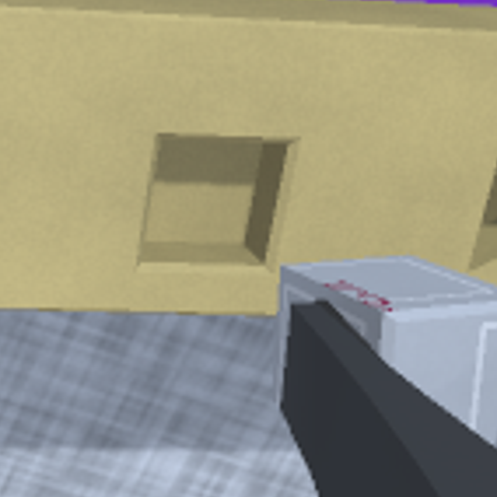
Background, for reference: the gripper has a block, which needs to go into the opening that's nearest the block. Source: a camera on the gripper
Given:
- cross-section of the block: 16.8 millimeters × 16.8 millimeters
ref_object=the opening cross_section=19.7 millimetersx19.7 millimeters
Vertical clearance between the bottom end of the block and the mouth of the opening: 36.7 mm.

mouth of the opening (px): x=216, y=206
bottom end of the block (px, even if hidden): x=335, y=325
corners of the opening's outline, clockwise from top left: x=162, y=141, x=291, y=146, x=267, y=268, x=143, y=264
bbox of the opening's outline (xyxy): [143, 141, 291, 268]
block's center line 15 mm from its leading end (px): x=416, y=366
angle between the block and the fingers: 14°
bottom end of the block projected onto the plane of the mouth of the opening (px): x=233, y=220
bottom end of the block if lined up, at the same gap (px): x=314, y=308
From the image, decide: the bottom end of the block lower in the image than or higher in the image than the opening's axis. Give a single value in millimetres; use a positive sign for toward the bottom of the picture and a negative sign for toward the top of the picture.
2.3
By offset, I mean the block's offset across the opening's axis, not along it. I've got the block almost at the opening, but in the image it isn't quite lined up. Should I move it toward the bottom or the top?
top
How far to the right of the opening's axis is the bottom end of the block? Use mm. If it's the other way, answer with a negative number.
2.9
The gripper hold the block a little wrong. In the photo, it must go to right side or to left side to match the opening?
Left side
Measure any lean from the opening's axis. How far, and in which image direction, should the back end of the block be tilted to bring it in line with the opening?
8° to the left
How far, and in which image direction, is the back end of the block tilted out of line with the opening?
8° to the right
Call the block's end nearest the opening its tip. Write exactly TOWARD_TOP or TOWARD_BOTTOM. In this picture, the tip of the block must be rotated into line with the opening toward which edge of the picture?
TOWARD_TOP
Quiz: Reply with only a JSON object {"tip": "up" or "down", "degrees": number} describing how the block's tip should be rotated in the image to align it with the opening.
{"tip": "up", "degrees": 8}
